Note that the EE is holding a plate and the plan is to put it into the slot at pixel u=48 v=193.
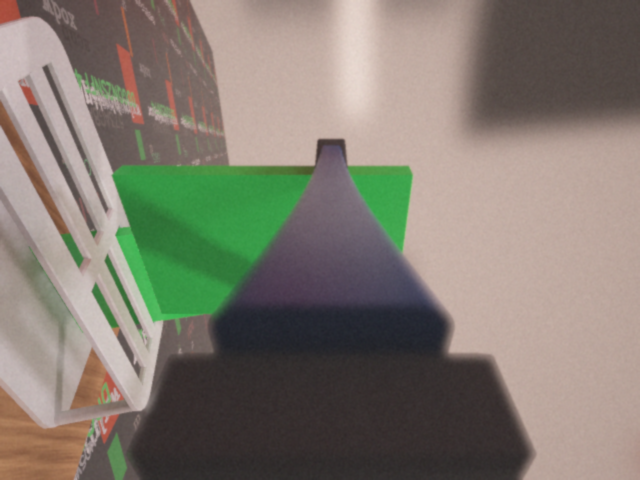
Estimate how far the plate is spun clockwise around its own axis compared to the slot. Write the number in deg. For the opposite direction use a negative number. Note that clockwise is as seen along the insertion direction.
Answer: 3
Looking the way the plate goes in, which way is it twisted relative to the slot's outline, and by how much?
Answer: Clockwise, 3°
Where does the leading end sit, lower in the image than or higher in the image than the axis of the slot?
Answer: lower
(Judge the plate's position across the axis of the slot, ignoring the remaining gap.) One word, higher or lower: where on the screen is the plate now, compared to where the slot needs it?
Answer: lower
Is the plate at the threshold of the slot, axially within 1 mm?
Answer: no
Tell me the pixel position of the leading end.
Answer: [143, 247]
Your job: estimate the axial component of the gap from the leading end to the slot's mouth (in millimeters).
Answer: 20.4 mm
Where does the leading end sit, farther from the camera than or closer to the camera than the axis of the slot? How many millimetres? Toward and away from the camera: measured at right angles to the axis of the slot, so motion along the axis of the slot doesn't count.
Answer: farther, 5.5 mm
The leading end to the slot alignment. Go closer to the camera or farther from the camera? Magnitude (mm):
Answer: closer, 5.5 mm
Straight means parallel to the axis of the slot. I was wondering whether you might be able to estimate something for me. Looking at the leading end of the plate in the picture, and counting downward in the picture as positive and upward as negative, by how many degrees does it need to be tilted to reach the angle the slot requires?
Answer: +6°
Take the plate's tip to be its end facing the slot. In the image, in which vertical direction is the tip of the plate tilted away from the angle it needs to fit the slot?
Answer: Up
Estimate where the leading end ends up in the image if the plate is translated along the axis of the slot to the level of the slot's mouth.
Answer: [71, 256]
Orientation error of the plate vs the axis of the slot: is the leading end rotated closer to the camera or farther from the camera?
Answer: farther
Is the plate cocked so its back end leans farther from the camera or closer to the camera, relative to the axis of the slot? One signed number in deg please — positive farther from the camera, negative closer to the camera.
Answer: -11
